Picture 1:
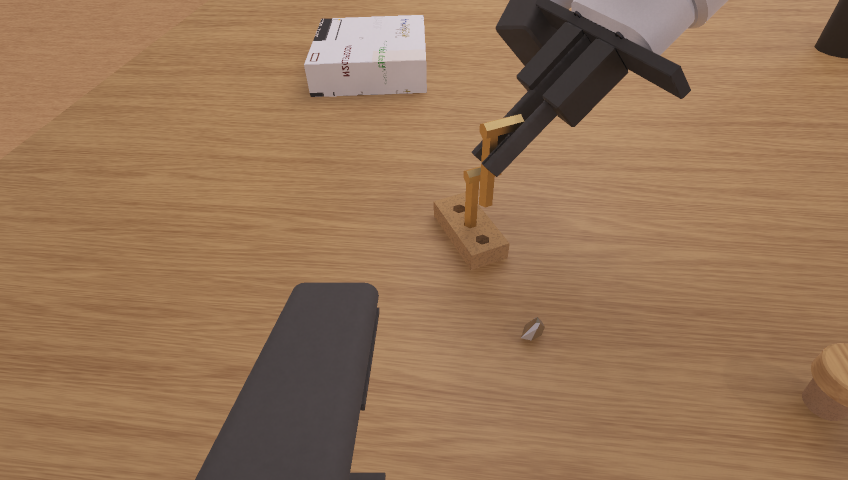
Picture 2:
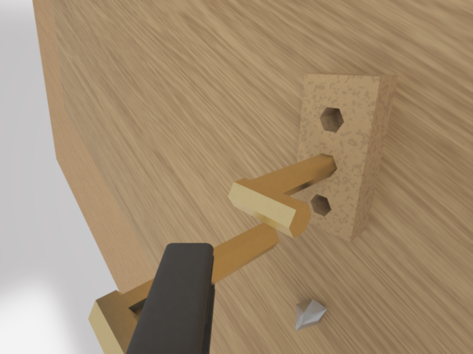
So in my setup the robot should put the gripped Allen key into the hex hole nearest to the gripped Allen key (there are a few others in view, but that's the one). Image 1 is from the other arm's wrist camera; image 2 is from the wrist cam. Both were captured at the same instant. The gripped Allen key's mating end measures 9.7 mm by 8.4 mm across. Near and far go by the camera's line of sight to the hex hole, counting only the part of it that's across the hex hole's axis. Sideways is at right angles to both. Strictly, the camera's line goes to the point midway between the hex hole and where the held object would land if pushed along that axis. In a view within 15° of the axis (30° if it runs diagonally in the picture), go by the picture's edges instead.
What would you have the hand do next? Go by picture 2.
It's lined up and straight, so guide it straight in.

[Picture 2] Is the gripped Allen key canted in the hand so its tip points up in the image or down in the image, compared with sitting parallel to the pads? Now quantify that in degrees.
0 deg

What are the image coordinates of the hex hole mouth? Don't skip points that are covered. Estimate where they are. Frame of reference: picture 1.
(482, 239)

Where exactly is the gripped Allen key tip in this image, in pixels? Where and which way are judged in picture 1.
(485, 203)

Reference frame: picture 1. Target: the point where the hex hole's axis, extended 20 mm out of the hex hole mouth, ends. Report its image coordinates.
(484, 217)

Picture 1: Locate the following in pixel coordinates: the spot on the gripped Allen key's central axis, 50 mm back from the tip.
(490, 134)

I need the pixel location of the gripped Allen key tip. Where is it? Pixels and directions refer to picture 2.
(269, 234)

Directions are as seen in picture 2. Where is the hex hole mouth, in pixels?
(320, 205)

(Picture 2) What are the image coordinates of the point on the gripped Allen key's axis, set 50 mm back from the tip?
(129, 313)

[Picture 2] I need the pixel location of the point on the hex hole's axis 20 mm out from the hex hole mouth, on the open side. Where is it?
(290, 222)

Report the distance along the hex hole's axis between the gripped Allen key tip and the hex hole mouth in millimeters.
31.7 mm

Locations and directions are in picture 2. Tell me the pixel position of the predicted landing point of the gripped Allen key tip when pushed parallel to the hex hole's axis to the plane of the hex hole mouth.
(320, 205)

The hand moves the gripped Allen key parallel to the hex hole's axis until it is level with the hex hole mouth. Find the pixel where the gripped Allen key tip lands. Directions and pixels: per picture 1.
(482, 239)
